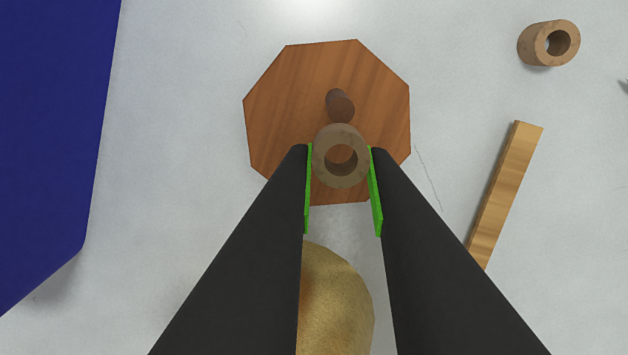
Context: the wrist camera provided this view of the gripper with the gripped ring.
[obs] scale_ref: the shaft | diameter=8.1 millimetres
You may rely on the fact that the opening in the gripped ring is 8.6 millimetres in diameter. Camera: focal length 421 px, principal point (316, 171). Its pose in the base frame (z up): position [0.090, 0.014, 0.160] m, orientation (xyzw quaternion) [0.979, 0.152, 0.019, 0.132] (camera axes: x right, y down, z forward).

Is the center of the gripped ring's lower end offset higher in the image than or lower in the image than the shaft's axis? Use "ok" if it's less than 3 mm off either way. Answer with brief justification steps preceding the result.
Leading end at (338, 148), shaft at (341, 110)
Gap along the axis ≈ 5.0 mm
Pushed straight on, it lands at (337, 145)
Its miss has a component of 34.5 px down in the image
Scale that way ≈ 3.37 px/mm
Offset = 34.5 / 3.37 = 10.2 mm
Final answer: Lower
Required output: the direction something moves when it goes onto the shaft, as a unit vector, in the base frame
[0.00, 0.00, -1.00]
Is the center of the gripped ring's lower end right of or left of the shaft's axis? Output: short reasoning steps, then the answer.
Leading end at (338, 148), shaft at (341, 110)
Gap along the axis ≈ 5.0 mm
Pushed straight on, it lands at (337, 145)
Its miss has a component of 2.9 px left
Scale that way ≈ 3.4 px/mm
Offset = 2.9 / 3.4 = 0.9 mm
Final answer: Left
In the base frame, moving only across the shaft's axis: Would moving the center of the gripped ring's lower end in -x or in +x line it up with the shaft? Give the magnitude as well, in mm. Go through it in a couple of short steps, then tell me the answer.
Move right ≈ 0.9 mm, along [0.95, 0.30, 0.00]
Move down in the image ≈ -10.3 mm, along [0.30, -0.95, 0.00]
x: 0.9 × 0.95 + -10.3 × 0.3 = -2.2 mm
Final answer: 2.2 mm -x
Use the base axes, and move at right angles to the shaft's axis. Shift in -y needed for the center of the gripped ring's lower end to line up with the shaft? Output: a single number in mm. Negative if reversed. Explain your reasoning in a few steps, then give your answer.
Move right ≈ 0.9 mm, along [0.95, 0.30, 0.00]
Move down in the image ≈ -10.3 mm, along [0.30, -0.95, 0.00]
y: 0.9 × 0.3 + -10.3 × -0.95 = 10.1 mm
Final answer: -10.1
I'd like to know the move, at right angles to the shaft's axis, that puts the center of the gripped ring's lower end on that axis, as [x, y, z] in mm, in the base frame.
[-2.3, 10.0, 0.0]
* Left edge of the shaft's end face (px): (327, 110)
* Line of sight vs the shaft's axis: 8°
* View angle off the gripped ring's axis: 13°
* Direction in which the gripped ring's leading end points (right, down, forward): [0.00, -0.26, 0.96]
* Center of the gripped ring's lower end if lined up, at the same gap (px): (342, 113)
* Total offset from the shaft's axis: 10.3 mm
